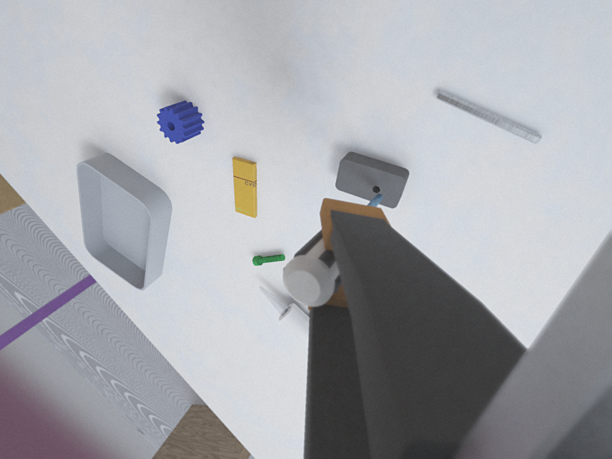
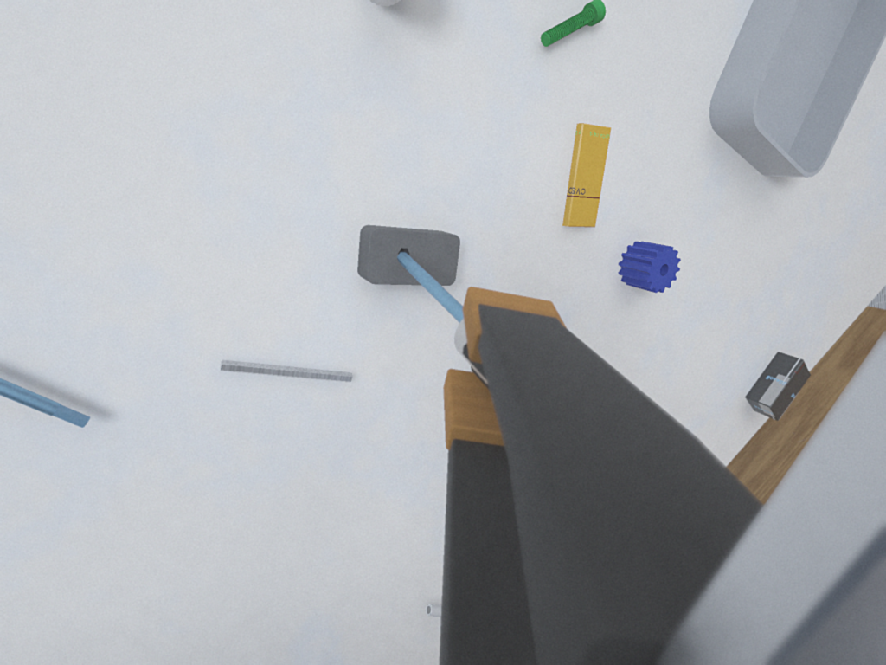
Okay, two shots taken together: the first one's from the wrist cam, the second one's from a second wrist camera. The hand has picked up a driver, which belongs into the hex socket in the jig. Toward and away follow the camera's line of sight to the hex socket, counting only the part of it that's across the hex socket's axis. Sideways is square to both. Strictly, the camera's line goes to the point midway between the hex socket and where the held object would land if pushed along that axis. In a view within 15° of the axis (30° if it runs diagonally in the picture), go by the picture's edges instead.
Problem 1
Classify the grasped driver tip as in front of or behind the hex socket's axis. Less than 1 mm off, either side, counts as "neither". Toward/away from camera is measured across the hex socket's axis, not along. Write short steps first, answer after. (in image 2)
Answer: Image 2: leading end at [402, 257], hex socket at [403, 253]
Image 1: leading end at [379, 196], hex socket at [376, 189]
Let g be the gap along the axis, d the offset away from image 2's camera, and s the offset downward in image 2
s ≈ 1.6 mm
In image 2 it looks -0.2 mm out along the axis: 0.42 g + 0.91 d - 0.01 s = -0.2
In image 1 it looks 2.8 mm out along the axis: 0.49 g - 0.07 d - 0.87 s = 2.8
Solving: g = 8.0 mm, d = -3.9 mm
So: in front
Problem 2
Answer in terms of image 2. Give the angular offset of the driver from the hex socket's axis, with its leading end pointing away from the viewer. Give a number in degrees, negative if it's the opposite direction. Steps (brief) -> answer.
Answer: Leading end at [402, 257]
50 mm back along its center line: [461, 314]
If it were straight, that would be at [464, 283]
The difference has a component of 10.8 px away from the viewer
At about 2.63 px/mm, that's 10.8 / 2.63 = 4.1 mm
Its tail end leans asin(4.1 / 50) = 5° that way, so its leading end points toward the viewer
So: -5
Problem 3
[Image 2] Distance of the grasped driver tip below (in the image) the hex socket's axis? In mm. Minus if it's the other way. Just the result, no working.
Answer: 1.6
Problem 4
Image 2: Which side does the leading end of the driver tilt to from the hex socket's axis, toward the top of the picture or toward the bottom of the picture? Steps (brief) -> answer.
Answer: Leading end at [402, 257]
50 mm back along its center line: [461, 314]
If it were straight, that would be at [464, 283]
The difference has a component of 29.6 px toward the bottom of the picture
At about 3.16 px/mm, that's 29.6 / 3.16 = 9.4 mm
Its tail end leans asin(9.4 / 50) = 11° that way, so its leading end points toward the top of the picture
So: up
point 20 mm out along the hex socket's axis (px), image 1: [367, 204]
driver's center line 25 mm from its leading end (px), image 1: [369, 208]
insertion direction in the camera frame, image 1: [0.42, -0.52, 0.75]
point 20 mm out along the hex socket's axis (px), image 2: [424, 261]
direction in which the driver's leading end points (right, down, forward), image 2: [-0.44, -0.48, 0.75]
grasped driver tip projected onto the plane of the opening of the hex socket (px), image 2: [394, 253]
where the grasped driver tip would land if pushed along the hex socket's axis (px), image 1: [382, 191]
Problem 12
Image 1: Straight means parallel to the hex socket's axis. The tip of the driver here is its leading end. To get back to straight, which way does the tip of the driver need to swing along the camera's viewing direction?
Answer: Toward the camera
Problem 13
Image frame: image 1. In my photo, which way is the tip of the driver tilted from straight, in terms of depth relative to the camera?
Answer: Away from the camera
